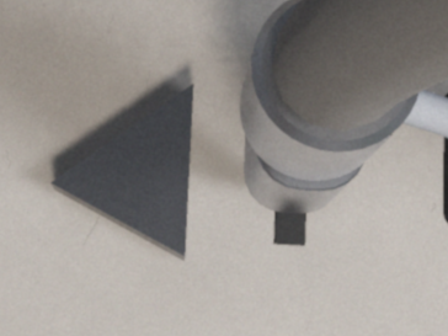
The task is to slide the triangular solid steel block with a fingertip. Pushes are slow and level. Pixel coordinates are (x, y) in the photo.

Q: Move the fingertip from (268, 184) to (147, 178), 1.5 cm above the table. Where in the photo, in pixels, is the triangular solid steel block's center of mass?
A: (143, 177)

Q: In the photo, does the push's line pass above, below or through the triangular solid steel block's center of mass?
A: Through it

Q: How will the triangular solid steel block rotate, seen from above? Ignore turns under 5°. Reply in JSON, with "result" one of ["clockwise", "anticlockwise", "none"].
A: {"result": "none"}
